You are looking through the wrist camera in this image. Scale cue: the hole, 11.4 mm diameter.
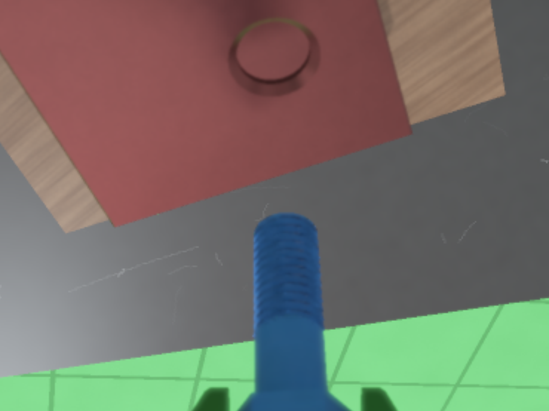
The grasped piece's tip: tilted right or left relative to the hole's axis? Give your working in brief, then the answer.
Tip at (285, 233)
30 mm back along its center line: (291, 399)
If it were straight, that would be at (313, 395)
The difference has a component of 22.3 px left
At about 7.62 px/mm, that's 22.3 / 7.62 = 2.9 mm
Its back end leans asin(2.9 / 30) = 6° that way, so its tip points right
=> right

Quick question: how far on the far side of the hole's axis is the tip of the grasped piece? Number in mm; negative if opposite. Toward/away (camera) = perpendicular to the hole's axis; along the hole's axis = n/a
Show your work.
Tip at (285, 233), hole at (274, 58)
Gap along the axis ≈ 20.2 mm
Pushed straight in, it lands at (270, 147)
Its miss has a component of 86.4 px to the far side
Scale that way ≈ 5.02 px/mm
Offset = 86.4 / 5.02 = 17.2 mm
=> +17.2

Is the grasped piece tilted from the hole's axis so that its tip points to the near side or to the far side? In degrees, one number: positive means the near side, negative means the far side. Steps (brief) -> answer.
If it were straight, the grasped piece would be seen about 46° from end-on
It's seen about 47° from end-on
Its back end leans 47 - 46 = 1° to the far side, so its tip points to the near side
=> +1

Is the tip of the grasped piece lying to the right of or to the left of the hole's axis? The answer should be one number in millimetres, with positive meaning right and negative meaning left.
-3.1

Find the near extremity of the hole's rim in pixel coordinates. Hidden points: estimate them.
(269, 27)

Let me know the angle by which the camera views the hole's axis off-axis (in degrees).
36

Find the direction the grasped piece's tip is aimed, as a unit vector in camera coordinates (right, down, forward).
[-0.04, -0.76, 0.65]

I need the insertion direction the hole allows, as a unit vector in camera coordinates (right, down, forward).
[-0.13, -0.74, 0.66]
